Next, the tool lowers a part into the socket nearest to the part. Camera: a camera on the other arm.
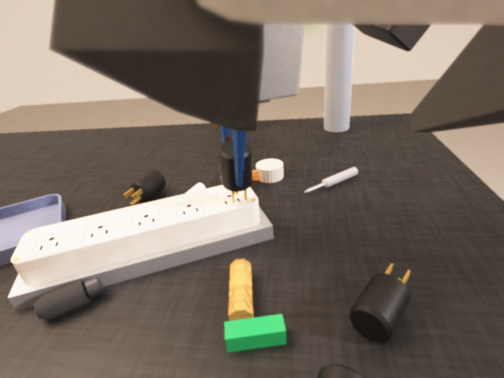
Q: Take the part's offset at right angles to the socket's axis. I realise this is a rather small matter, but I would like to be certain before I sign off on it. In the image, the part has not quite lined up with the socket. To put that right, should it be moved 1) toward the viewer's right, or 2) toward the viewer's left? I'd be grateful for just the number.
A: 2
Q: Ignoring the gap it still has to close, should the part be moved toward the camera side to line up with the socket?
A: No
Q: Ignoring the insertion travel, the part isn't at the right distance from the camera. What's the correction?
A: Move it farther from the camera.
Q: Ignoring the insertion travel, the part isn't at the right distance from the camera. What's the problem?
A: It's too close to the camera.
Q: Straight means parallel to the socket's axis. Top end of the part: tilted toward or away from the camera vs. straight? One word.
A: toward
